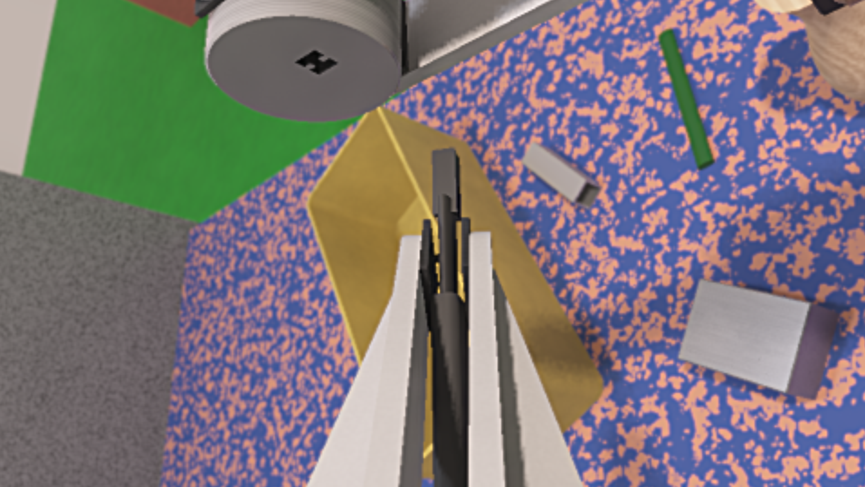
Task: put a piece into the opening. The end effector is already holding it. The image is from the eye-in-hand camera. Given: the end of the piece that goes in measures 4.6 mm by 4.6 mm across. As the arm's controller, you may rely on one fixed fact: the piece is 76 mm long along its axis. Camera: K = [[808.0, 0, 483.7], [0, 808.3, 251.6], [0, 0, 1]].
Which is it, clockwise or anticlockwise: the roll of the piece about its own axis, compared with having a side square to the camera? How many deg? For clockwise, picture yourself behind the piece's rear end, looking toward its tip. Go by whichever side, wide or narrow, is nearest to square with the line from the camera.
13° anticlockwise
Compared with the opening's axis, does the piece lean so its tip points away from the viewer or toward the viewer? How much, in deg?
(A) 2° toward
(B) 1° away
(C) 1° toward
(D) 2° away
D
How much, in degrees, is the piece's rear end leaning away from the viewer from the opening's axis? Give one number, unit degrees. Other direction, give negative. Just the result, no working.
-2
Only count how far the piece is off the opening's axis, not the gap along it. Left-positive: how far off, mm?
-23 mm
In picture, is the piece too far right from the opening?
Yes
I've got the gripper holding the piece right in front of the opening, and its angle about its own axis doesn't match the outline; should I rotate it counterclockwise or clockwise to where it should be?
Rotate it 28° counterclockwise.
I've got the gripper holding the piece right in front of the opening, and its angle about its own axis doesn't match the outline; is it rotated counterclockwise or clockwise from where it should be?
It's rotated 28° clockwise from where it should be.
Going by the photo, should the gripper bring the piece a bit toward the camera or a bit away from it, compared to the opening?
A bit toward the camera, 26 mm.
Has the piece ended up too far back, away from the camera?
Yes
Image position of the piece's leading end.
x=446, y=154
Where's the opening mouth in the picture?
x=316, y=62
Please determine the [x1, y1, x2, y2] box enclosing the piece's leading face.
[431, 147, 459, 160]
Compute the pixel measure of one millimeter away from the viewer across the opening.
3.5
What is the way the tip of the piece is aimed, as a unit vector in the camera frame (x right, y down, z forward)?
[-0.04, -0.92, 0.39]
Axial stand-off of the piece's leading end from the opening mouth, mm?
3 mm
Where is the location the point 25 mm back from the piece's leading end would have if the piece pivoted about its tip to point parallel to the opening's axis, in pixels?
x=449, y=272
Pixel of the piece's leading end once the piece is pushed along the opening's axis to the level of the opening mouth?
x=445, y=141
